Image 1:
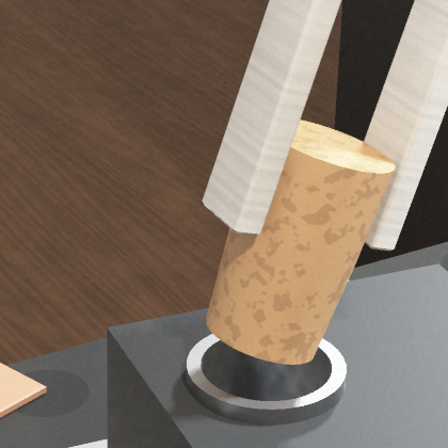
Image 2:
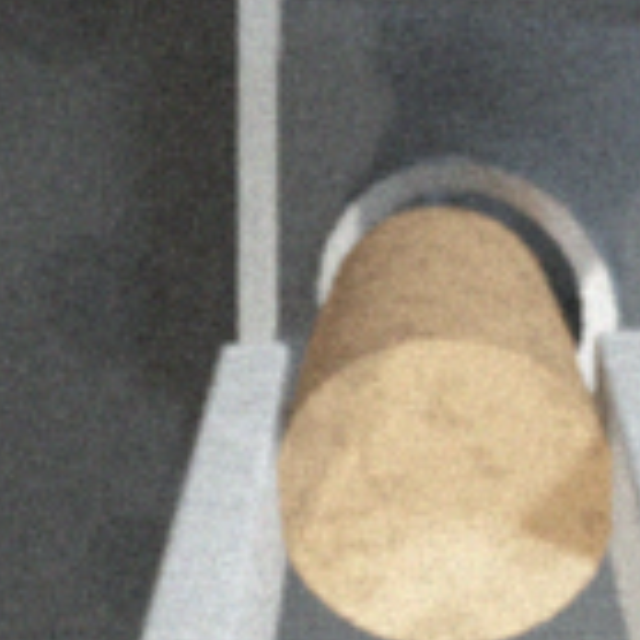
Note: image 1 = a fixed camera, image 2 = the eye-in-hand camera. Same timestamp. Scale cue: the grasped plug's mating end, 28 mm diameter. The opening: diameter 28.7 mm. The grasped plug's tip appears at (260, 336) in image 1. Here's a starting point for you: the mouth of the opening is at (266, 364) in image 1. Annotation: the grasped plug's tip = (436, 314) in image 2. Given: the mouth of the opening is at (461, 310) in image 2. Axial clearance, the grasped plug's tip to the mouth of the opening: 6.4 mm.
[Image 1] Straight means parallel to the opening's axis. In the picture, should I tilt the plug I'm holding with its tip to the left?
No
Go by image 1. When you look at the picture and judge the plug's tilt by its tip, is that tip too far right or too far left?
The tip is too far left.
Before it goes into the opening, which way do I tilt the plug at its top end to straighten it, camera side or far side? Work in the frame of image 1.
Camera side
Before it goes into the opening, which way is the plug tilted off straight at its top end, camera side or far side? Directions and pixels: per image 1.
Far side
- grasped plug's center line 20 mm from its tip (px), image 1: (289, 253)
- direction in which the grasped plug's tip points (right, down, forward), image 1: [-0.32, 0.91, 0.25]
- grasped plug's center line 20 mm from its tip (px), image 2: (439, 384)
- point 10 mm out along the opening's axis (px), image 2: (435, 340)
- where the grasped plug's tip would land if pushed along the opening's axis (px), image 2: (453, 295)
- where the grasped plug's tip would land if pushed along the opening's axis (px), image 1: (259, 362)
